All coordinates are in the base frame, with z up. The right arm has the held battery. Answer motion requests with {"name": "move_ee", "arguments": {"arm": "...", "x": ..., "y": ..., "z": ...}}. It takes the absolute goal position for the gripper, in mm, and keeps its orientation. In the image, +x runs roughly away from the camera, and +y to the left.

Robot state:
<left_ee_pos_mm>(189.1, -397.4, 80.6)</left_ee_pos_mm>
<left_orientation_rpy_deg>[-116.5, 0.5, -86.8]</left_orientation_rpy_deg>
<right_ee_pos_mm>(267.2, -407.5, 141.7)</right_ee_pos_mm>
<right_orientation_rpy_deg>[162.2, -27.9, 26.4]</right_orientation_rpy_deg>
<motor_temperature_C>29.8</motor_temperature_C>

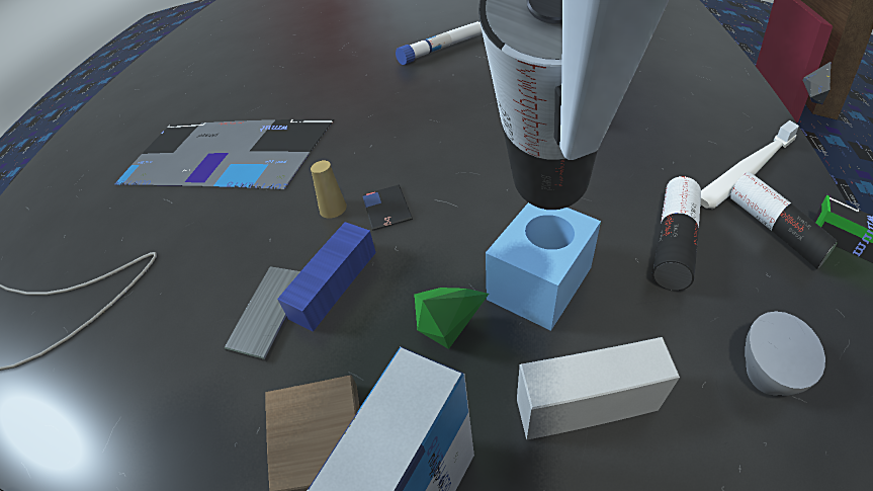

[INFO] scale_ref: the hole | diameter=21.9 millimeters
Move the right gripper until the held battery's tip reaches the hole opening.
{"name": "move_ee", "arguments": {"arm": "right", "x": 315.3, "y": -414.0, "z": 72.9}}
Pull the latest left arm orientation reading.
[-116.5, 0.5, -86.8]
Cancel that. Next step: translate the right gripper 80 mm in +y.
{"name": "move_ee", "arguments": {"arm": "right", "x": 267.2, "y": -327.5, "z": 141.7}}
